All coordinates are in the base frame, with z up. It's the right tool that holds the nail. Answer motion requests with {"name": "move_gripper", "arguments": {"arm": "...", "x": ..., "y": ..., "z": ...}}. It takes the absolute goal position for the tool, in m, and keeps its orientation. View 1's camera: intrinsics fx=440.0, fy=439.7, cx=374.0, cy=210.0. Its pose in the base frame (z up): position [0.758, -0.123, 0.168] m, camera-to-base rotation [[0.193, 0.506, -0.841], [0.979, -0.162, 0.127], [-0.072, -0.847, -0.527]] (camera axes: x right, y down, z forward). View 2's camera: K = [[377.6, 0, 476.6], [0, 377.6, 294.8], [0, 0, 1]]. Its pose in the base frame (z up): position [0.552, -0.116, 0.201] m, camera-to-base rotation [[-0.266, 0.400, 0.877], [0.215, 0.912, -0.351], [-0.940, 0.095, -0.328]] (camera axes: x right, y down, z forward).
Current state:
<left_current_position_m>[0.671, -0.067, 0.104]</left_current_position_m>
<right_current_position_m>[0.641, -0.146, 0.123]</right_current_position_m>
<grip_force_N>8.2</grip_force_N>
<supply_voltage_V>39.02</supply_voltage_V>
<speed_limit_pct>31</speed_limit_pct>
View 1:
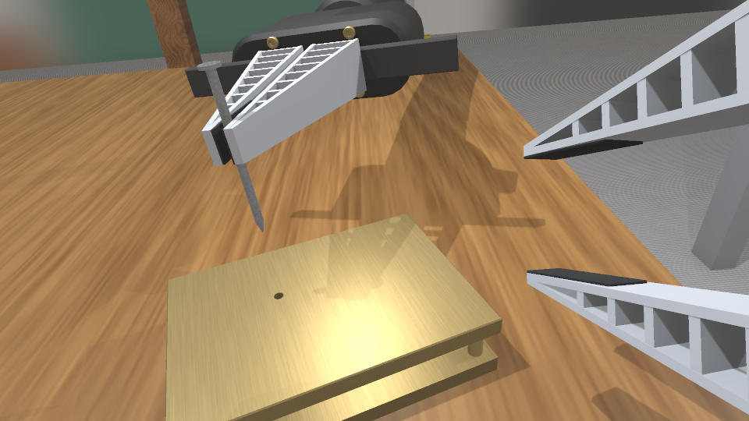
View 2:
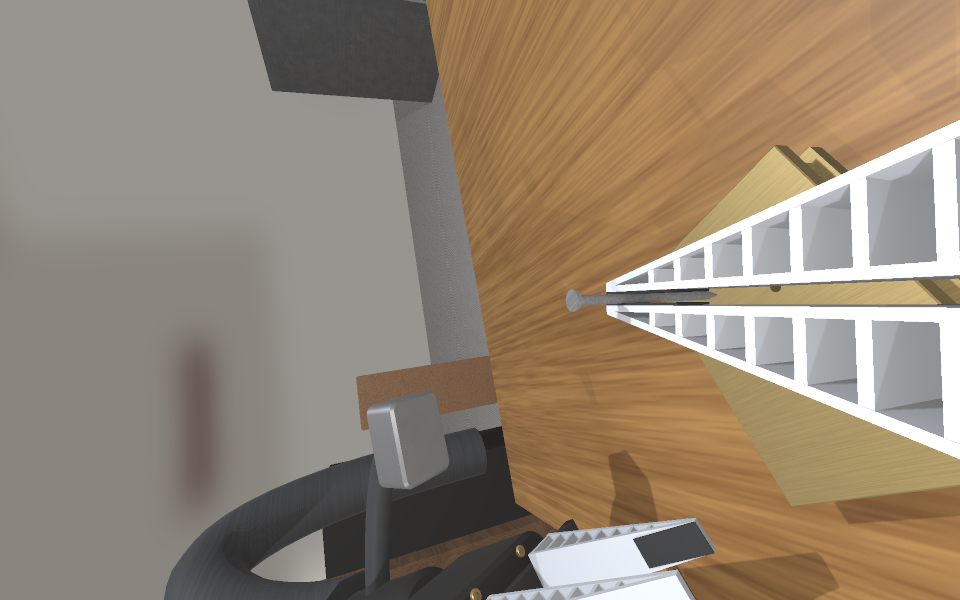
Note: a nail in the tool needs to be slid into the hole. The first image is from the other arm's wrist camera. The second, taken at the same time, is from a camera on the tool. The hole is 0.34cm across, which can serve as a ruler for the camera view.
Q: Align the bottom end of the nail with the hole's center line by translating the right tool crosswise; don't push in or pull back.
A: {"name": "move_gripper", "arguments": {"arm": "right", "x": 0.641, "y": -0.146, "z": 0.123}}
